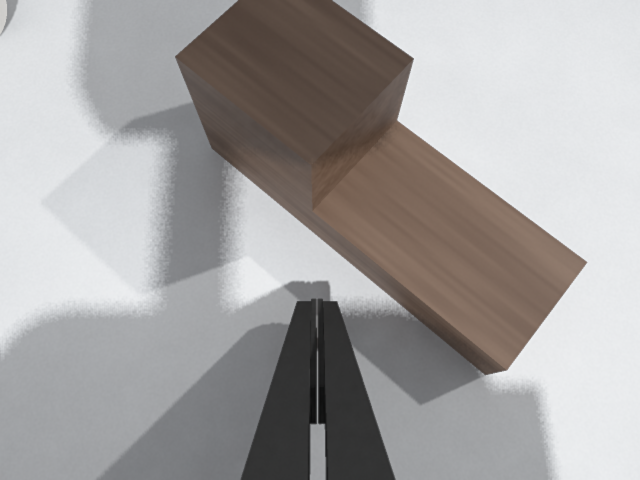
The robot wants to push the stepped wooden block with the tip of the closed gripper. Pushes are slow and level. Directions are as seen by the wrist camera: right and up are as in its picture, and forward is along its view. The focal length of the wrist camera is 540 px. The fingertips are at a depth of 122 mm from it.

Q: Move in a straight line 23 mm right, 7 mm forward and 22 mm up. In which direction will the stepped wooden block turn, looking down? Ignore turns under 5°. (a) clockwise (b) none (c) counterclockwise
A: c

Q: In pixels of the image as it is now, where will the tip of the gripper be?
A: (415, 217)

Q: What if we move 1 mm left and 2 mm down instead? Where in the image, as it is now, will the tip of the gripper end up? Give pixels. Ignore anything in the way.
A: (310, 326)
